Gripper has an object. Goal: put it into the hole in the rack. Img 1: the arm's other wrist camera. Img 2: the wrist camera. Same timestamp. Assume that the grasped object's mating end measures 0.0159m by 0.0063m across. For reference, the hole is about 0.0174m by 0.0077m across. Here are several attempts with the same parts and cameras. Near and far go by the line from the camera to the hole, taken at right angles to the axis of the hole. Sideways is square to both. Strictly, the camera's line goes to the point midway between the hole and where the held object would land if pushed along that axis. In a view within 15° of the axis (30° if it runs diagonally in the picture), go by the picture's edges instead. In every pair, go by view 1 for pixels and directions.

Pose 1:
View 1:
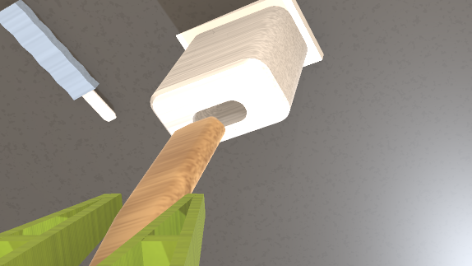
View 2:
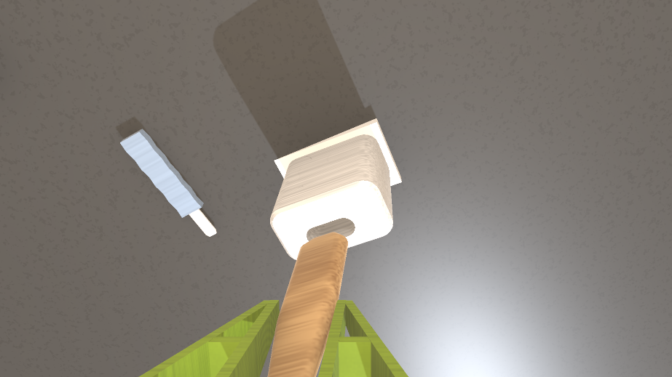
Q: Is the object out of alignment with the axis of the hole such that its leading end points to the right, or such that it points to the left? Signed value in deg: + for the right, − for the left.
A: 3

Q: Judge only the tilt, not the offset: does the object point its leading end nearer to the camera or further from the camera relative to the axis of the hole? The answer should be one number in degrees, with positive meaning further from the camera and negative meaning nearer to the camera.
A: -2

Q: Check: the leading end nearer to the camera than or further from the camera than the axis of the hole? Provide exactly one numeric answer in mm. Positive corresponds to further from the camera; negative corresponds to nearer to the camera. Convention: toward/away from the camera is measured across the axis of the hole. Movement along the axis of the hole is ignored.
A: -3.7

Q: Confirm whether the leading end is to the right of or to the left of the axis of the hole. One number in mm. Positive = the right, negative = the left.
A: -2.8
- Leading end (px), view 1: (204, 125)
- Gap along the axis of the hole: 11.1 mm

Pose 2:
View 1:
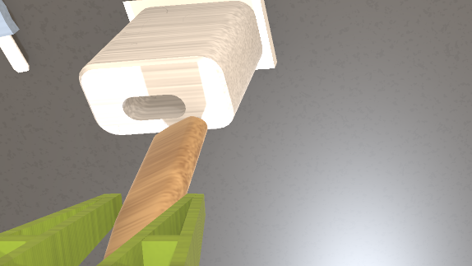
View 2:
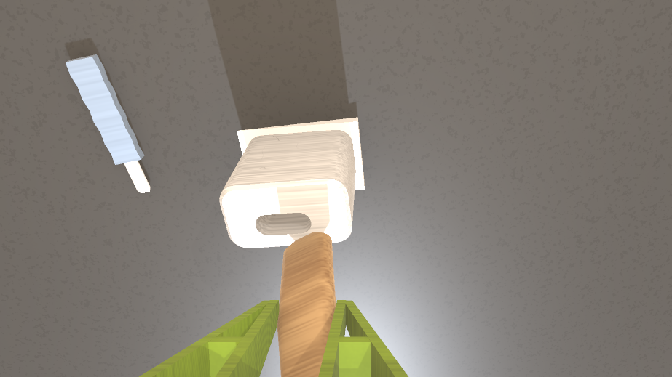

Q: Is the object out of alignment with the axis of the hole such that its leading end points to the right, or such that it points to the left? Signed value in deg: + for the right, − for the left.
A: -5

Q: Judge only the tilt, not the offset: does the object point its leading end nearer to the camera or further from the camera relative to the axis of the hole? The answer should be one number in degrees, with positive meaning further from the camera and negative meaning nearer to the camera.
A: 4

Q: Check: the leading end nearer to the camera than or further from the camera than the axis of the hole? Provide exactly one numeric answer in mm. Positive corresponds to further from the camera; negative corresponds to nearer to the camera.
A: 0.2

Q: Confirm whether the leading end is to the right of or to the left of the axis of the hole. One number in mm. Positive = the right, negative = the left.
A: 9.2
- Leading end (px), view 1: (183, 125)
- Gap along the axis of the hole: 0.7 mm

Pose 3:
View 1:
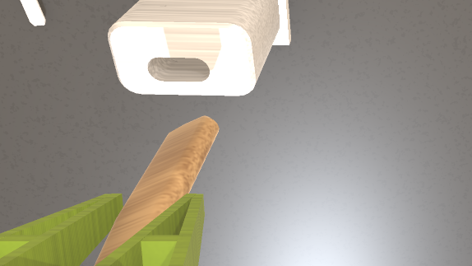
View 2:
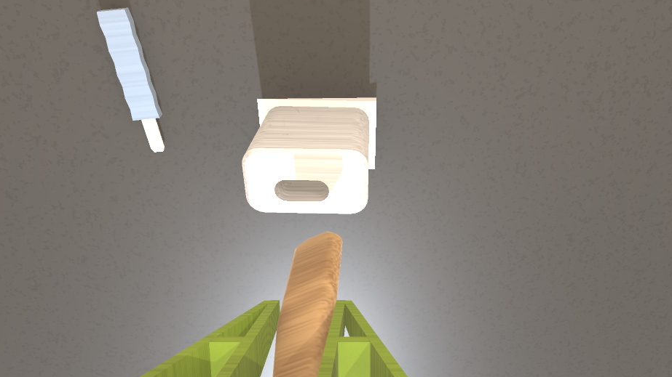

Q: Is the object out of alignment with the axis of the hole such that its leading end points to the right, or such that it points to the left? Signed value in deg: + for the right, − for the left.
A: 0

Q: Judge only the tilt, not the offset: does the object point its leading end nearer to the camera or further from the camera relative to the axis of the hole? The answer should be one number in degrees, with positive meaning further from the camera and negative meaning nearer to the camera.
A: 0

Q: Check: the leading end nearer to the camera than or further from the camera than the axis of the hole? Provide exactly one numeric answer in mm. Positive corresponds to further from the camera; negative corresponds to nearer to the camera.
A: 6.8

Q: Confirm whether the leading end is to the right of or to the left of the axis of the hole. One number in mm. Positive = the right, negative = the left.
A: 12.1
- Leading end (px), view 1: (197, 125)
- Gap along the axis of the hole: 9.1 mm
